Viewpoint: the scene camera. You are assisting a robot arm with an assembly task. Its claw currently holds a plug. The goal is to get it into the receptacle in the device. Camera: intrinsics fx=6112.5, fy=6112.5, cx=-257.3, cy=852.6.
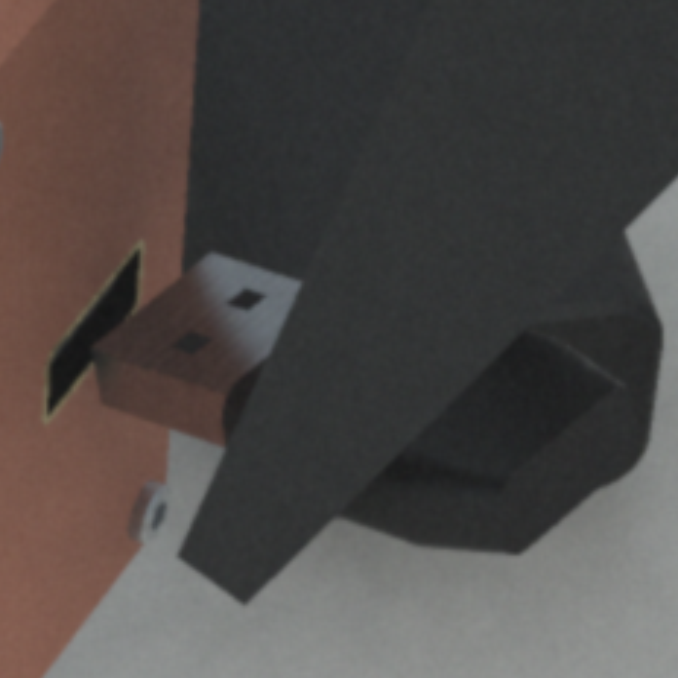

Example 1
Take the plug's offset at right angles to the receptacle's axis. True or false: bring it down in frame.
True
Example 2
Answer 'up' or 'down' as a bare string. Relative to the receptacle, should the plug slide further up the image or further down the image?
down
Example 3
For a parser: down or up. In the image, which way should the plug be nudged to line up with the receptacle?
down
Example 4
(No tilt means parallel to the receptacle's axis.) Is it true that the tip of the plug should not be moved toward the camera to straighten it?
No
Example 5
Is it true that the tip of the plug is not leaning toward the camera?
Yes
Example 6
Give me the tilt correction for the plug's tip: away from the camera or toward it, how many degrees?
Toward the camera, 19°
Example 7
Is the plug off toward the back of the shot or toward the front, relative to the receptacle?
Toward the back
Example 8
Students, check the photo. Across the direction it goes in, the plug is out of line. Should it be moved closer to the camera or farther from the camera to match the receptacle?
Closer
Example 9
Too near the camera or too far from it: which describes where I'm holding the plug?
Too far from it.
